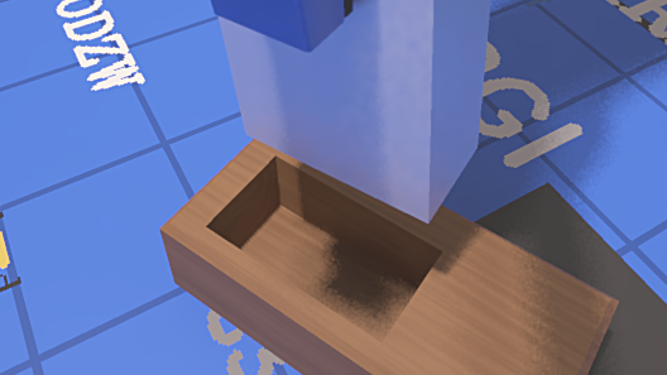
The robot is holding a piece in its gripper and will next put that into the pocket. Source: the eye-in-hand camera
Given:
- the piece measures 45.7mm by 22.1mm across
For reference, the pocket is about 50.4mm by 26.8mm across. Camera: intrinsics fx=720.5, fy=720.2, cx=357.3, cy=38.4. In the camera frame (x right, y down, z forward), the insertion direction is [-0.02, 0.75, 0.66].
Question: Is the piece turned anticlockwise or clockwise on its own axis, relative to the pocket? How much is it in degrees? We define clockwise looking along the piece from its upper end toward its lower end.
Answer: 2 degrees anticlockwise
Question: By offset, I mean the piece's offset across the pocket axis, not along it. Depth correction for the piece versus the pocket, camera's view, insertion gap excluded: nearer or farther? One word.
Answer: nearer
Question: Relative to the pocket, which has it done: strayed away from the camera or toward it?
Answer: away
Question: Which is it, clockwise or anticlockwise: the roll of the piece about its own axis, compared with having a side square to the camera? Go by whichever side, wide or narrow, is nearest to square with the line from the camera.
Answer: Clockwise
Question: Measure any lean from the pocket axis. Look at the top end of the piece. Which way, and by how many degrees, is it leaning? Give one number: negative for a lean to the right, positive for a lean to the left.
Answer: +4°
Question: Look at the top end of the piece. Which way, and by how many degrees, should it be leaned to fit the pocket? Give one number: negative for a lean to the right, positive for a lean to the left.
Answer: -4°
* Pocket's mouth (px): (322, 238)
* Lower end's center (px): (359, 141)
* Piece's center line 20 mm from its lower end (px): (354, 75)
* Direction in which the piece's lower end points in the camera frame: [0.05, 0.75, 0.66]
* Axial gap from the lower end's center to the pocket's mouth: 29 mm
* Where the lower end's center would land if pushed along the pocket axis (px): (357, 219)
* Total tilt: 4 degrees
